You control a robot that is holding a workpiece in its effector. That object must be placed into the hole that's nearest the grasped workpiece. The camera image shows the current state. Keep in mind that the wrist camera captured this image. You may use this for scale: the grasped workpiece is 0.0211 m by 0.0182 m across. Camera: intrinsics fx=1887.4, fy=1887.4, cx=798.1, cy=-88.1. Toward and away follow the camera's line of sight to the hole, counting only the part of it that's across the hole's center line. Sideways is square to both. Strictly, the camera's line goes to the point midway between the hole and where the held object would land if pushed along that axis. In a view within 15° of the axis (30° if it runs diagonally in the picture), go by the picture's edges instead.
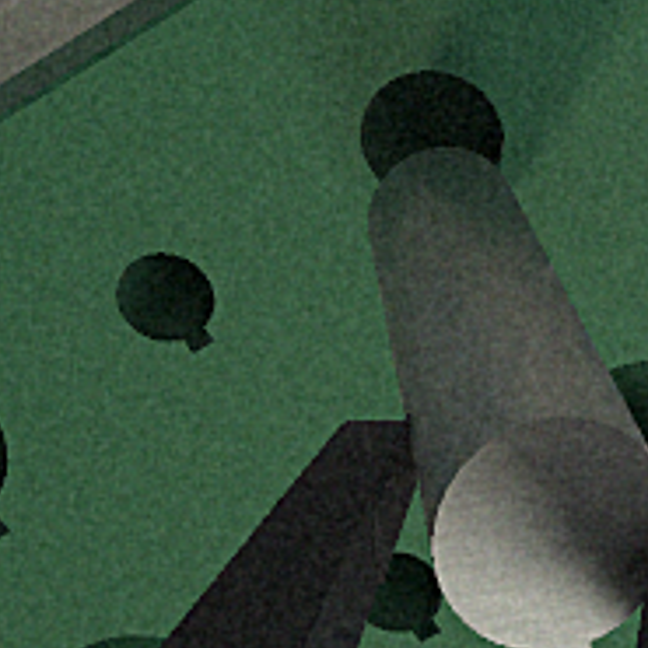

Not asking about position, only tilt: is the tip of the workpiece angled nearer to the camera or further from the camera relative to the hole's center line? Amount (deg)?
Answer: 15.7° further
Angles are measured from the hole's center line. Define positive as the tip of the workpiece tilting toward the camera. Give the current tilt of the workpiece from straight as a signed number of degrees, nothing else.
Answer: -15.7
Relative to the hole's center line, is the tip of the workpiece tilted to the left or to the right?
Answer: left
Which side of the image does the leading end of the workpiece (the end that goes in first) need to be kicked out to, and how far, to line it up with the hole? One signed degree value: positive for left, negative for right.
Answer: -9.9°
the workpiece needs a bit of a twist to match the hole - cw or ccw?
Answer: ccw
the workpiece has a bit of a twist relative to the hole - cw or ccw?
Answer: cw
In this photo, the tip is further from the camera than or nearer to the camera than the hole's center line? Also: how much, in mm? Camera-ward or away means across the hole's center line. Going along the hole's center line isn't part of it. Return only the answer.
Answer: 4 mm further
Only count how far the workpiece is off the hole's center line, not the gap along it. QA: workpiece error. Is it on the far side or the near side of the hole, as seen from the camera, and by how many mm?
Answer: Far side, 4 mm
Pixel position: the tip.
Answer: [443, 219]
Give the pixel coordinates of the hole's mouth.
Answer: [432, 138]
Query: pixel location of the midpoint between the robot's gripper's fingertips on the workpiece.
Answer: [539, 448]
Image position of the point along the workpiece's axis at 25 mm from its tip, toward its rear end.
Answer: [463, 275]
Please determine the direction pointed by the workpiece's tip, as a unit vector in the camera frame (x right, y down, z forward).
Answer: [-0.27, -0.09, 0.96]
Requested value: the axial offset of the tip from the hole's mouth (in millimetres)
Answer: 12
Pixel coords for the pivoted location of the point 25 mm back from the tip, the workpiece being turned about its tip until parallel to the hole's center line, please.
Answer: [402, 315]
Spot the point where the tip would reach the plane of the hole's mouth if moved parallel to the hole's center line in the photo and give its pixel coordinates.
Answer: [460, 179]
